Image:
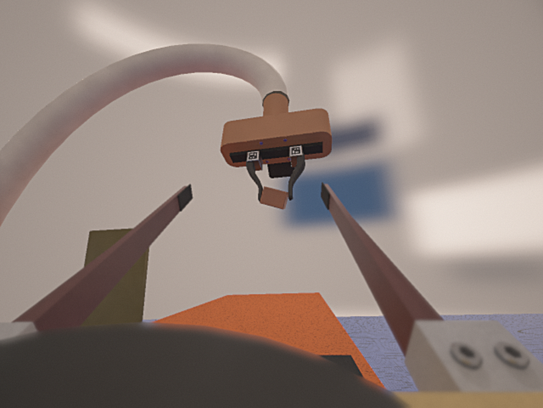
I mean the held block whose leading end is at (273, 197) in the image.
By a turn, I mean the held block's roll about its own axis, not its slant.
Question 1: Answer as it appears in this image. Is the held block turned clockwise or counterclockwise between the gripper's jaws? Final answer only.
clockwise

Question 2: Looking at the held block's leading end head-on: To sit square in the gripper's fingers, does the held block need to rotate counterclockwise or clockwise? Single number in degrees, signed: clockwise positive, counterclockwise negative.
-19

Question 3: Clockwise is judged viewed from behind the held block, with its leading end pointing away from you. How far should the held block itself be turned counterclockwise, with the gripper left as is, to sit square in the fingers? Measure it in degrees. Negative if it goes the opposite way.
-19

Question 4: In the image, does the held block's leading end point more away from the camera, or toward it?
toward
